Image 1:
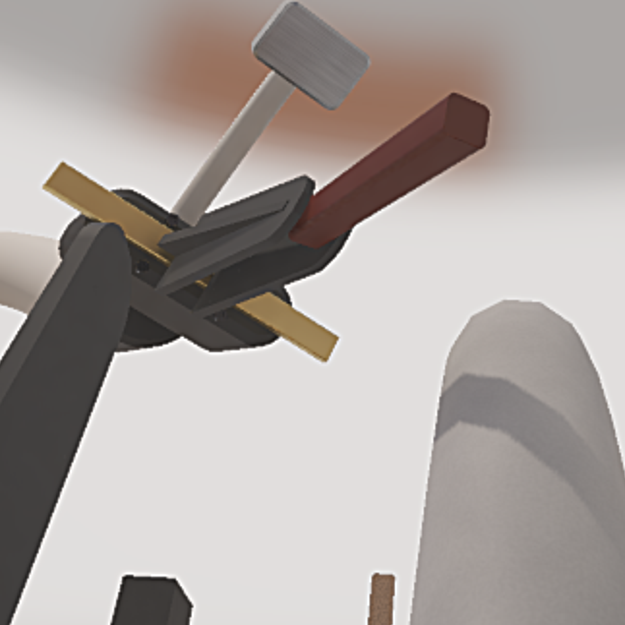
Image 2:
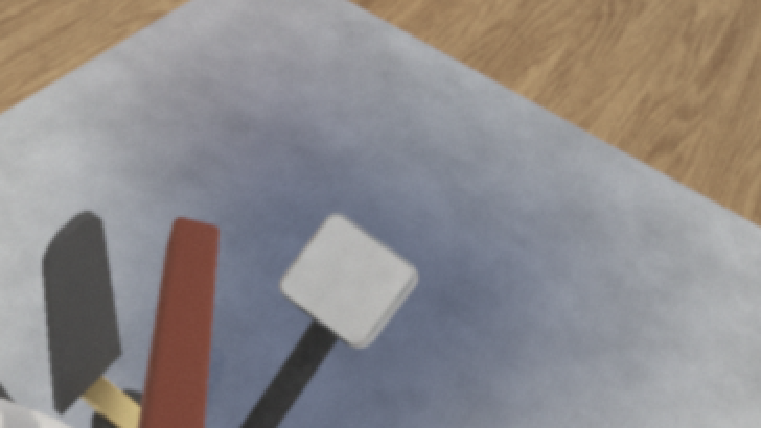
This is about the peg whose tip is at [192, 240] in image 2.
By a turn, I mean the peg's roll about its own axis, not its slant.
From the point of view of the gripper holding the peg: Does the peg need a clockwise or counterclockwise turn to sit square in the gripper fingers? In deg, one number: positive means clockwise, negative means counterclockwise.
-14
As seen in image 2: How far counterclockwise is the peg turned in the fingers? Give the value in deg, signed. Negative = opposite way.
-14
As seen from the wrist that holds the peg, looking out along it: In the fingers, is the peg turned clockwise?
yes
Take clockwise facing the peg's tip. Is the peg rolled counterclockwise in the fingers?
yes
